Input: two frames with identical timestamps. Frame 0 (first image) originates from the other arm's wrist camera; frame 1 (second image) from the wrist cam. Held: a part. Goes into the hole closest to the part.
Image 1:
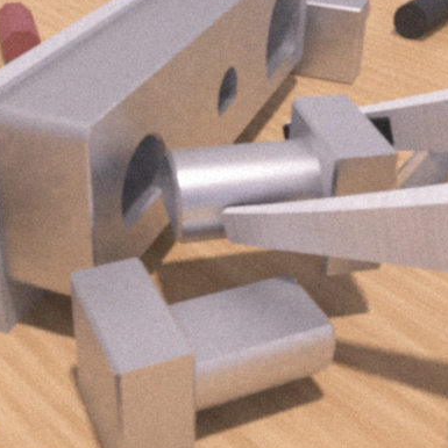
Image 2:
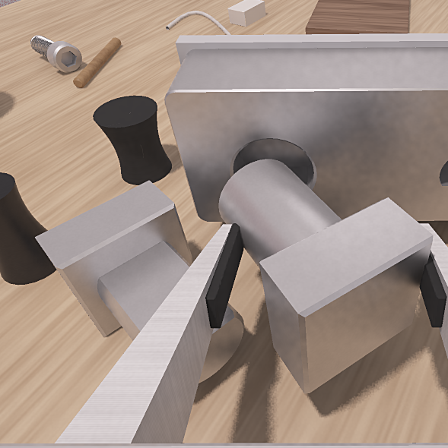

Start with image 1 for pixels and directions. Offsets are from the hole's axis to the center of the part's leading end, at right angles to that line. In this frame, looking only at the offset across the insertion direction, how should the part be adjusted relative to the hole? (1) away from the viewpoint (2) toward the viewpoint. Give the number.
1
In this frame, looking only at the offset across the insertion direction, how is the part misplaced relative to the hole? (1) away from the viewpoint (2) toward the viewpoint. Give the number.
2
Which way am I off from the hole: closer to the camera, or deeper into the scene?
Closer to the camera.
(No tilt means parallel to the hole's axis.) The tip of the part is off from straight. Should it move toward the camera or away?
away
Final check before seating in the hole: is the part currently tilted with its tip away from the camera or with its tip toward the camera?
It is tilted with its tip 30° toward the camera.
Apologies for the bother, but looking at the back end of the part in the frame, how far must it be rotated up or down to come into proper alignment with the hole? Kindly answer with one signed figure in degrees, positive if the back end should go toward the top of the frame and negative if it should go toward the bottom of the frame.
-18°
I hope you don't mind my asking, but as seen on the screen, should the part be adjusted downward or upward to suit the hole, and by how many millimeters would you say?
Upward, 3.0 mm
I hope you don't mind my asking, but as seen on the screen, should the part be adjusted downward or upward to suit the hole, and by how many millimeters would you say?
Upward, 3.0 mm
